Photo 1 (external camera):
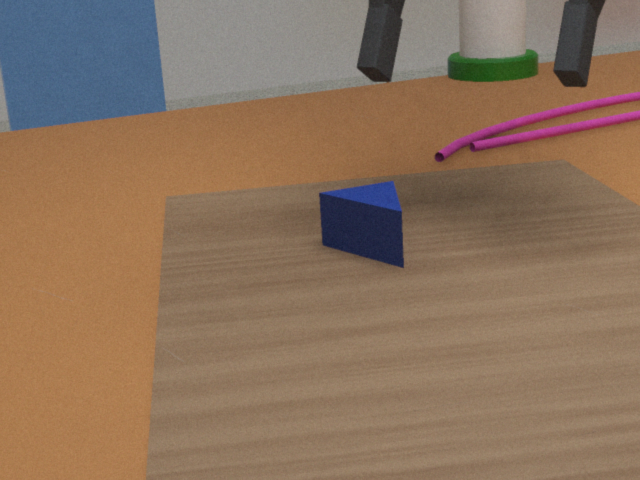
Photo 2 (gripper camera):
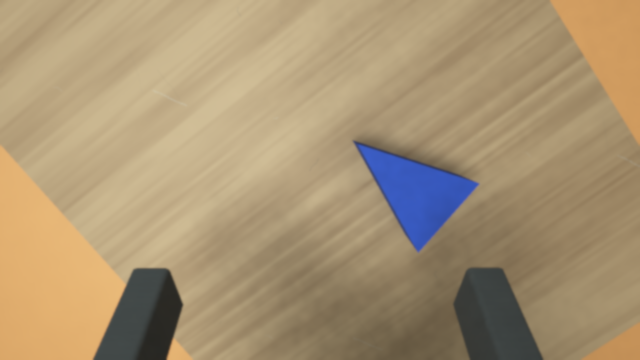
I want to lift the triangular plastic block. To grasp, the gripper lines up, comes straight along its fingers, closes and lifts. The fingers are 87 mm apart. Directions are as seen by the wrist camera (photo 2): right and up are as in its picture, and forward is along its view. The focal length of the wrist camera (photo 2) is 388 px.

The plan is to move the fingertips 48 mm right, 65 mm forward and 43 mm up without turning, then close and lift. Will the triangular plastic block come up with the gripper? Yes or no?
Yes

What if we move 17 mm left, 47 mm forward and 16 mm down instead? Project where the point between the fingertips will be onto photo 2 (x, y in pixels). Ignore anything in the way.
[279, 294]

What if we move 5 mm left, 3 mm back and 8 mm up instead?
[300, 264]
